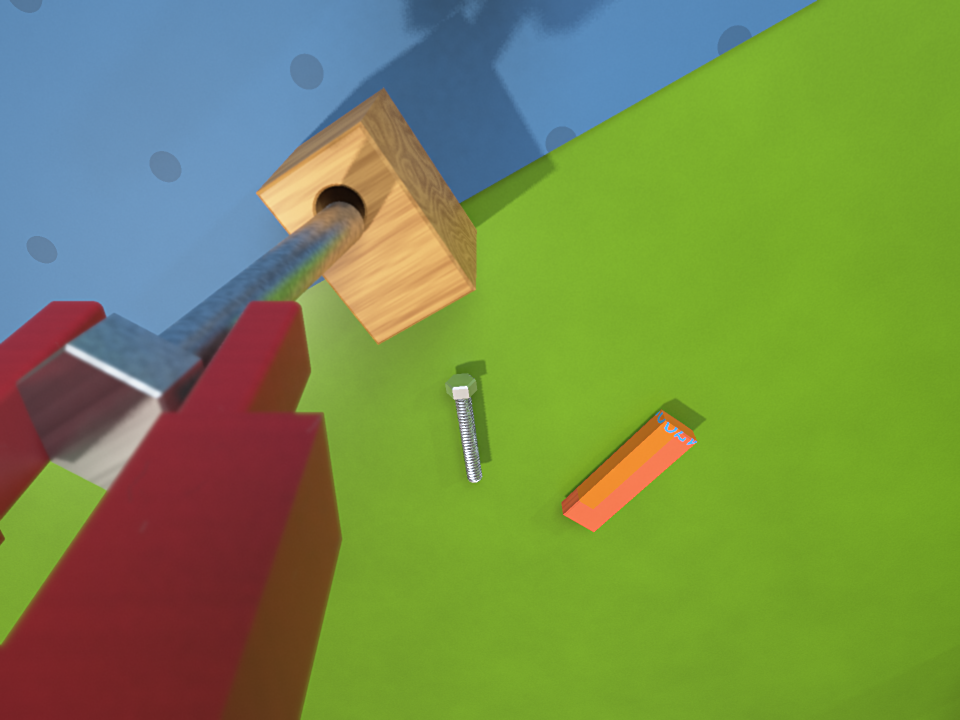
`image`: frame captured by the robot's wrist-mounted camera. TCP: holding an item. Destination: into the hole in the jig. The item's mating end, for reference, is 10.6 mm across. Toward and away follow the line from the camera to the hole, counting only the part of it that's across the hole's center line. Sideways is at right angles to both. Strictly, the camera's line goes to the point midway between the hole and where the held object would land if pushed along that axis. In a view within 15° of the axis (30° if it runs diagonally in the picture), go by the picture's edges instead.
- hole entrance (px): [339, 210]
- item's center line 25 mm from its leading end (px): [296, 263]
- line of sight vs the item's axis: 31 deg
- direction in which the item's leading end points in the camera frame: [0.22, -0.50, 0.84]
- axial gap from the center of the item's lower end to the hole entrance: 2 mm
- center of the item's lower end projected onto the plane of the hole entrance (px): [344, 220]
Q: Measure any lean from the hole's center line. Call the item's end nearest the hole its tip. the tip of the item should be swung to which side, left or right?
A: left
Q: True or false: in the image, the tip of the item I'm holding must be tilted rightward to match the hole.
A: False
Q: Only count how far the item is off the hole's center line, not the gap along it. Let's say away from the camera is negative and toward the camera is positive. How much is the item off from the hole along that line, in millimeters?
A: -2 mm
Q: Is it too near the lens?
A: No
